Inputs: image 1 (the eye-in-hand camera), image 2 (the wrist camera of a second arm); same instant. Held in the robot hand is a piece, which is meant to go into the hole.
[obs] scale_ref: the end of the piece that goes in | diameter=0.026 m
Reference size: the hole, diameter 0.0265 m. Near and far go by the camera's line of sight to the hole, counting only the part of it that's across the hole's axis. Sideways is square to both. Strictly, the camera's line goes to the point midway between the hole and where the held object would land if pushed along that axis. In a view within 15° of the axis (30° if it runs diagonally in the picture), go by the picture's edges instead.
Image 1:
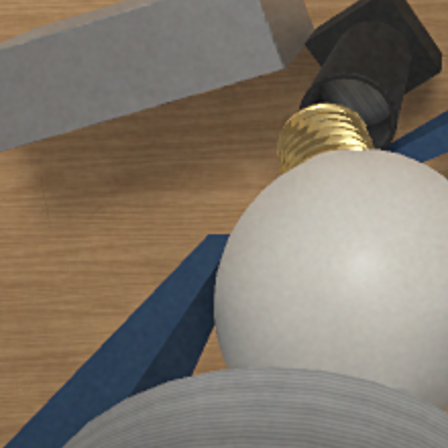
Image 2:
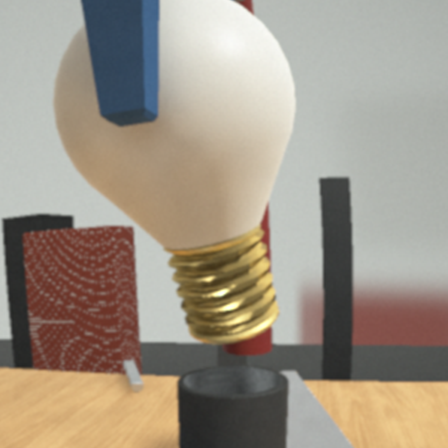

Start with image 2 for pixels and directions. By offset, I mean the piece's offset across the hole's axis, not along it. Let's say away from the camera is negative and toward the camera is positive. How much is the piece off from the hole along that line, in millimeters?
-4.7 mm
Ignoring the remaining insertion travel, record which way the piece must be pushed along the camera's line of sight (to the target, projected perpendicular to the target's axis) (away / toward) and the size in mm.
Toward, 4.7 mm
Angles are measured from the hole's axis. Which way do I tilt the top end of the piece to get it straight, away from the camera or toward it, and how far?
Away from the camera, 16 degrees
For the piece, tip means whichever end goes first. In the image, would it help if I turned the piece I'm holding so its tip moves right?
No
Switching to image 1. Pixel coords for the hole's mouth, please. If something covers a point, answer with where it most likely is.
(347, 120)
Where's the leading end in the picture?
(323, 141)
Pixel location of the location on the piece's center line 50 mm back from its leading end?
(352, 258)
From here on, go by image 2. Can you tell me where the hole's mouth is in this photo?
(232, 379)
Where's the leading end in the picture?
(233, 322)
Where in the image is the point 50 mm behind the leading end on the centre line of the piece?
(184, 138)
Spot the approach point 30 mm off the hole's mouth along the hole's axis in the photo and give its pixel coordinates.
(230, 265)
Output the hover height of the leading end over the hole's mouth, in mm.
14.6 mm
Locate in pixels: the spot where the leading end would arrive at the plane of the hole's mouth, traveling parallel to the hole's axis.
(234, 374)
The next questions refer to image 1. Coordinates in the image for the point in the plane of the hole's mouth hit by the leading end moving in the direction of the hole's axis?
(332, 121)
